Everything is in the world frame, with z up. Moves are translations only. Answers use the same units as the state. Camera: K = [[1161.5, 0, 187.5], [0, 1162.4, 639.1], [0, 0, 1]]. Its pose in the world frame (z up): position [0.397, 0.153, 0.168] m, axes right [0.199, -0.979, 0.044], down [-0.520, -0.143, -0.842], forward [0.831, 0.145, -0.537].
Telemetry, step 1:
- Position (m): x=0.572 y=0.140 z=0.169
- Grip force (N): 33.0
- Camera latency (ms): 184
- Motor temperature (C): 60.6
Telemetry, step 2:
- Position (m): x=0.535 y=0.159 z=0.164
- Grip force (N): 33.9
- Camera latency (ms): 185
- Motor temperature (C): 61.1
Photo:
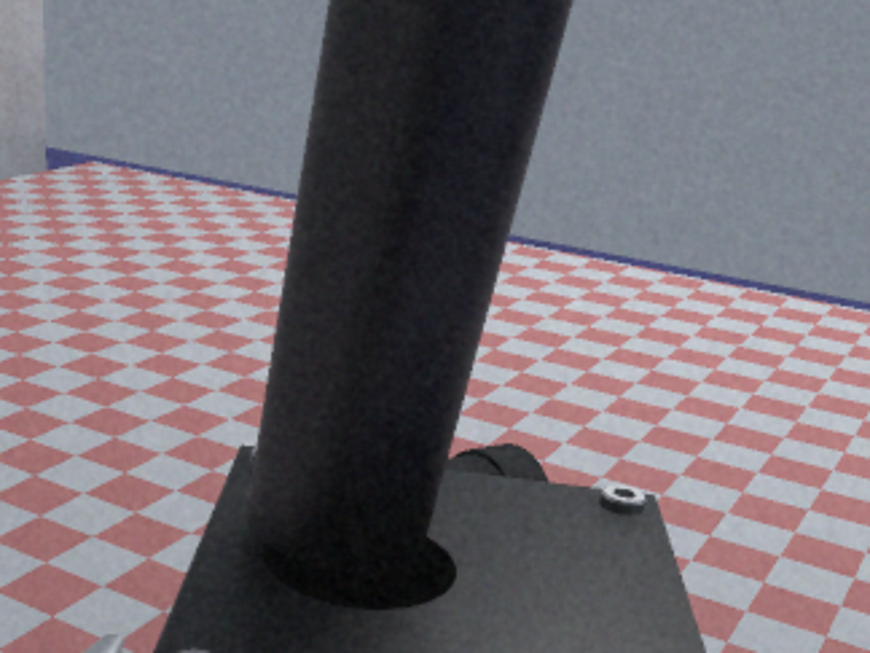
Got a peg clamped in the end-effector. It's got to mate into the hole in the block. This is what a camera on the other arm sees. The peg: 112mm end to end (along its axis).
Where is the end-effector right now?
x=0.535 y=0.159 z=0.164

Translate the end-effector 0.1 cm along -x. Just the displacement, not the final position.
x=-0.001 y=0.000 z=0.000

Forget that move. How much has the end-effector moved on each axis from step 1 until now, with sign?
x=-0.037 y=0.019 z=-0.005
